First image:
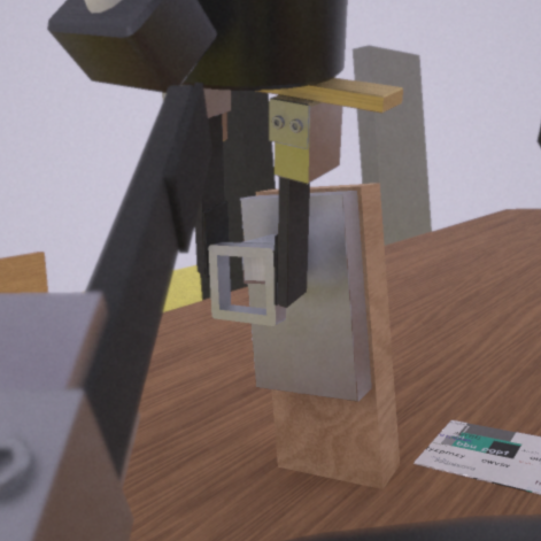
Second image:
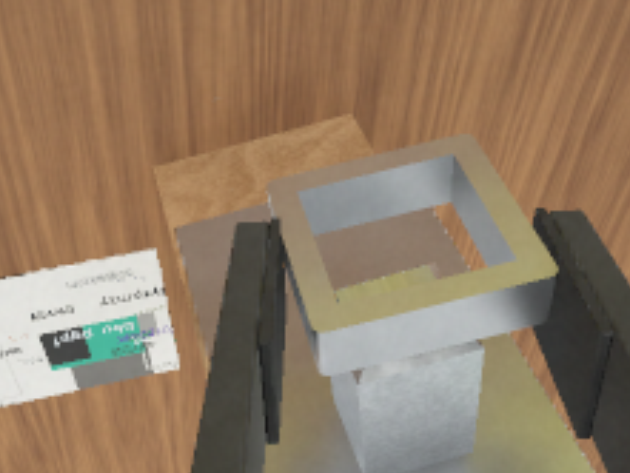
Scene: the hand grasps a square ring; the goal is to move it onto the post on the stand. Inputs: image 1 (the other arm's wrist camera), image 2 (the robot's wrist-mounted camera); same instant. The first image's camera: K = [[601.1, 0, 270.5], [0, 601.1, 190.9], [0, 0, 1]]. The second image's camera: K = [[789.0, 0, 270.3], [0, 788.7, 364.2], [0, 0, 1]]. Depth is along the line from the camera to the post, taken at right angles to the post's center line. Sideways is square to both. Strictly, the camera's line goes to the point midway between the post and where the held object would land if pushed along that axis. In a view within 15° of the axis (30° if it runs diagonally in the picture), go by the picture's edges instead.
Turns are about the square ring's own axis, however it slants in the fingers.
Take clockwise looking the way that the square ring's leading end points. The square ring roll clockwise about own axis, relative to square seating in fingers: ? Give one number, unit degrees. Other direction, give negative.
-13
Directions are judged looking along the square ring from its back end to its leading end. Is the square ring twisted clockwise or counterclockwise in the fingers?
Counterclockwise
